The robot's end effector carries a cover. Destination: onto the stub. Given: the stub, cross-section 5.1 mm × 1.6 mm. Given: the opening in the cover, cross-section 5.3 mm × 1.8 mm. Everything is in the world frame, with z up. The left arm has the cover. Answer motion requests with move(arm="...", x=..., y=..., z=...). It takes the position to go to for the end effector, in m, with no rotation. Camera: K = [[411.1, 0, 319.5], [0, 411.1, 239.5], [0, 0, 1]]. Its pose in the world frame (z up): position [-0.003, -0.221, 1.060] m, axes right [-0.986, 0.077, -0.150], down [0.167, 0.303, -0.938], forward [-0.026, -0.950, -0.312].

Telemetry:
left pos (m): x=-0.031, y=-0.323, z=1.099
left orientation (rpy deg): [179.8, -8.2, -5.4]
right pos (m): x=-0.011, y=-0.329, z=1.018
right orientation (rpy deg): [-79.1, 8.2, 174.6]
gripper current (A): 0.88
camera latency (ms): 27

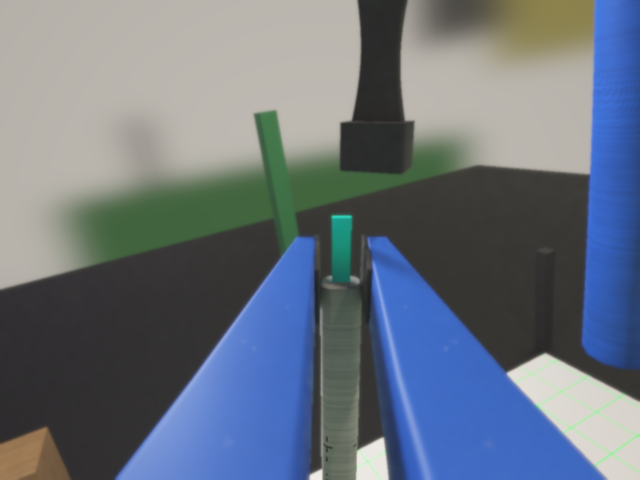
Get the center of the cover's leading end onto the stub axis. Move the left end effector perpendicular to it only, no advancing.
move(arm="left", x=-0.022, y=-0.324, z=1.100)

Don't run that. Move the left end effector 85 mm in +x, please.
move(arm="left", x=0.054, y=-0.323, z=1.099)
